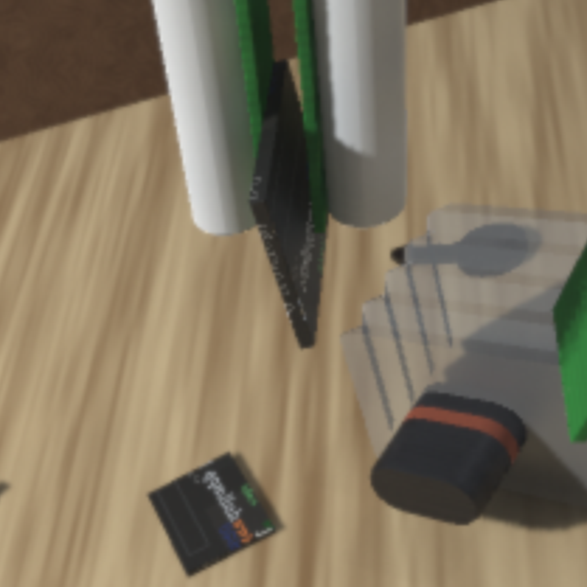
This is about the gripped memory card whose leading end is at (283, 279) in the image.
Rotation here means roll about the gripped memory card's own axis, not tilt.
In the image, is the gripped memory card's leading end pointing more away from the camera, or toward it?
toward

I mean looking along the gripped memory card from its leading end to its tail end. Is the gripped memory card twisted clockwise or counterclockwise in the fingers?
counterclockwise

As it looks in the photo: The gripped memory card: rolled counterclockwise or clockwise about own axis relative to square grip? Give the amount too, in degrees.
counterclockwise, 10°

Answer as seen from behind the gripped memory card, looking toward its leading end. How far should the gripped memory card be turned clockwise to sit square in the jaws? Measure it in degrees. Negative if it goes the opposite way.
-10

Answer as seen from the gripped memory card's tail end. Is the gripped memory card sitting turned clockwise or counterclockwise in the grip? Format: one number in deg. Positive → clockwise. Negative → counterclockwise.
+10
